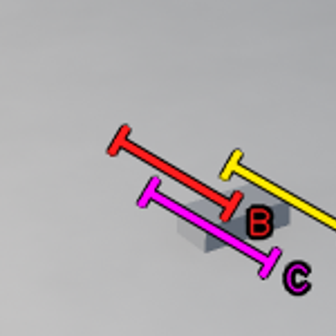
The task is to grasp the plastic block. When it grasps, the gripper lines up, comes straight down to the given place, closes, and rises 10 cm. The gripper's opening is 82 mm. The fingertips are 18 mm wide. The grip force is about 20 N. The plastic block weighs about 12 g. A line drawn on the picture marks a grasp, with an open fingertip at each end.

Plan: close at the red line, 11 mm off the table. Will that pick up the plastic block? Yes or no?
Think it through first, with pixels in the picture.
Open fingertips: (118, 140) and (231, 206)
Way in: a finger hits the plastic block at (230, 215).
Answer: No
